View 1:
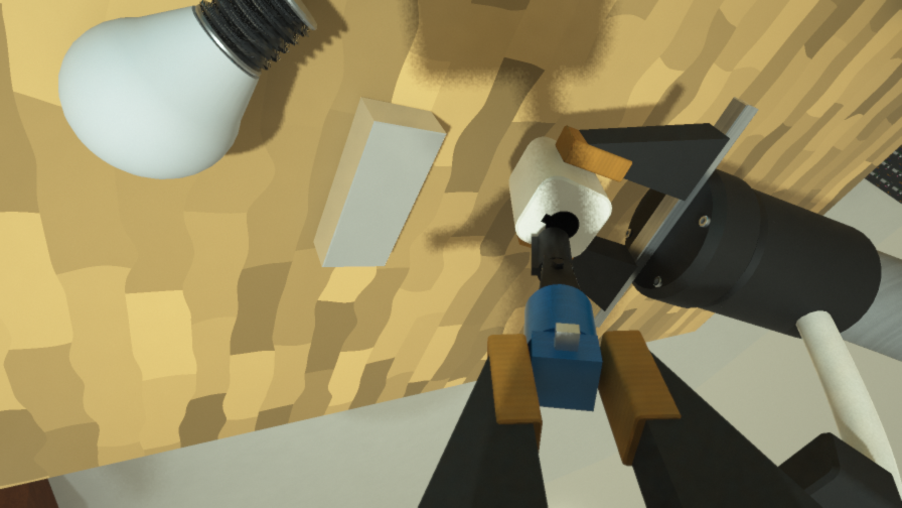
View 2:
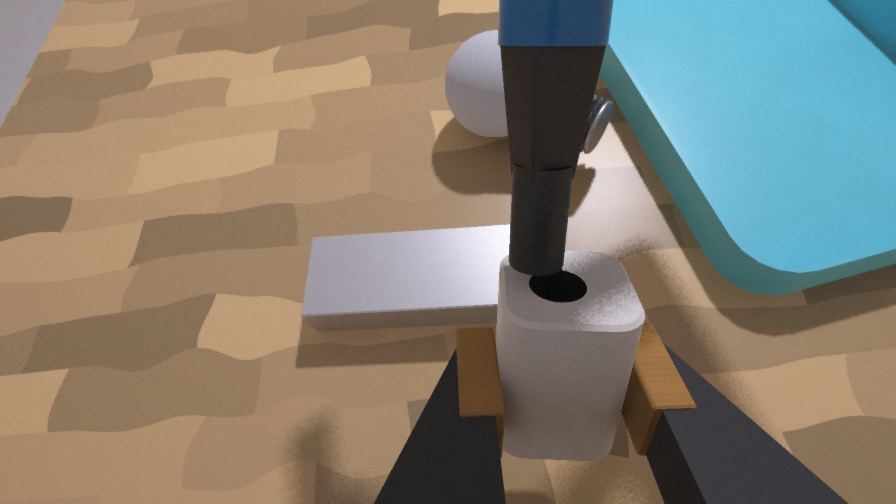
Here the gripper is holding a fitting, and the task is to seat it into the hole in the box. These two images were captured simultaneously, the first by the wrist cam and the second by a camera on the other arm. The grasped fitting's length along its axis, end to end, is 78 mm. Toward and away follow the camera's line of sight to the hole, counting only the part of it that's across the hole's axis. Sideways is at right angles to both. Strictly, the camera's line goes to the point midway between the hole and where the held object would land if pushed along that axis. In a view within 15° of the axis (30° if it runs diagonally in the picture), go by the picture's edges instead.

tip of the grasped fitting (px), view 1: (552, 240)
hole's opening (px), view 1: (562, 226)
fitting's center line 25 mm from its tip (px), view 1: (555, 274)
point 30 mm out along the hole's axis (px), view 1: (575, 268)
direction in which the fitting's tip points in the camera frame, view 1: [0.14, -0.50, 0.86]
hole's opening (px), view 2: (557, 285)
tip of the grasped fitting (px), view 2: (535, 263)
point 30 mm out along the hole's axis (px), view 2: (572, 165)
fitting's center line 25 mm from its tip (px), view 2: (543, 159)
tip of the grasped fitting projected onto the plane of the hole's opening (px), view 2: (534, 280)
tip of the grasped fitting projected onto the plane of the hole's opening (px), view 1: (551, 234)
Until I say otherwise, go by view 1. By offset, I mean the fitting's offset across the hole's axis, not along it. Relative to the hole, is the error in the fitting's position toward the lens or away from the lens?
Away from the lens
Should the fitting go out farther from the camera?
No
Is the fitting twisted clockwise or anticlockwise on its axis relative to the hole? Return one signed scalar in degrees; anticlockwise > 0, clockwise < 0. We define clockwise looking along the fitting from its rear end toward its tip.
27
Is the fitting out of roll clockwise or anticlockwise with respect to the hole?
anticlockwise
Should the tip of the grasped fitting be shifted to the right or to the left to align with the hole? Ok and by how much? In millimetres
5 mm right
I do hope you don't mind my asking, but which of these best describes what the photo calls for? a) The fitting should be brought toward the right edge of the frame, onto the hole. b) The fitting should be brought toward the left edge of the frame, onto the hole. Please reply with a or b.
a
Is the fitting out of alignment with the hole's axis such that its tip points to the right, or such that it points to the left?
right
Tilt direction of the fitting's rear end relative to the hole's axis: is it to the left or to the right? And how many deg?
5° left
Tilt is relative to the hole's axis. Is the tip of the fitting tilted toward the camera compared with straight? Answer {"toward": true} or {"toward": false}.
{"toward": false}
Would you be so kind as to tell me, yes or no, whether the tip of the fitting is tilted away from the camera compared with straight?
Yes
